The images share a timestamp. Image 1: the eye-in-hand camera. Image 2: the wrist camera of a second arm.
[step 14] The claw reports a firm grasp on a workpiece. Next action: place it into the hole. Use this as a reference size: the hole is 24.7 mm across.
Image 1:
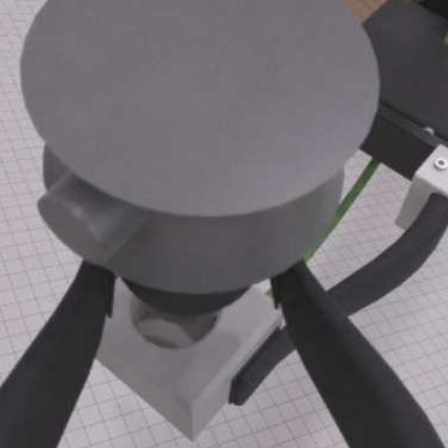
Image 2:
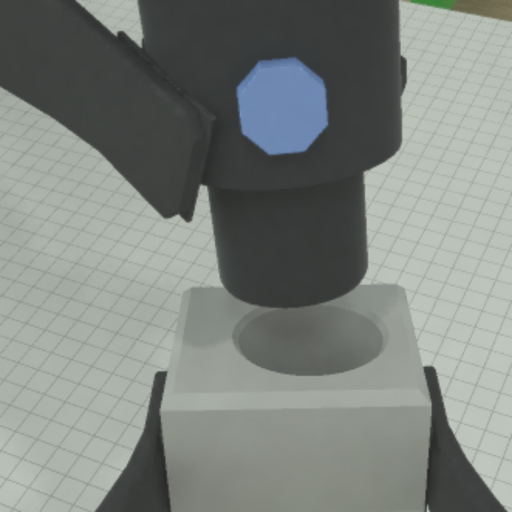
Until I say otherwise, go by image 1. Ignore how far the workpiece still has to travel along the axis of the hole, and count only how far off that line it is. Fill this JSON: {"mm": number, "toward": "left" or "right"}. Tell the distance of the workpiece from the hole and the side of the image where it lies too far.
{"mm": 3.3, "toward": "right"}
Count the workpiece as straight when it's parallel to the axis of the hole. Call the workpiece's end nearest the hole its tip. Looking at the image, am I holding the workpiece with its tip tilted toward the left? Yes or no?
Yes
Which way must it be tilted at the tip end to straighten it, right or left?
right
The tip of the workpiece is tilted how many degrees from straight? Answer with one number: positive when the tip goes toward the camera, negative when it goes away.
-3°
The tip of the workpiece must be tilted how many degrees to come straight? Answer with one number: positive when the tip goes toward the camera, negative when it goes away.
+3°
